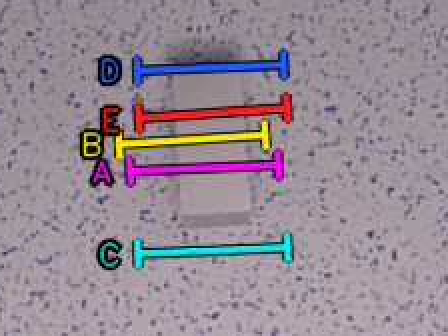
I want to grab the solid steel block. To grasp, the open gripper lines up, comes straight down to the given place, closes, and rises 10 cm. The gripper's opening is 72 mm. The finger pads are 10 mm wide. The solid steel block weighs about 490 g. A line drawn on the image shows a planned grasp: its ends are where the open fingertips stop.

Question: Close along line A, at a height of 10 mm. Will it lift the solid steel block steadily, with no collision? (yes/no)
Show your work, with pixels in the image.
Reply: Open fingertips: (130, 171) and (278, 165)
Way in: clear.
The fingers overlap it by 16 mm from their tips.
Width at the pads: 32 mm
Once gripped, the pads press on it head-on.
Weight: about 490 g
Center of mass: (211, 148), 9 mm horizontally from the middle of where it's gripped
The pads can hold that.
Answer: yes
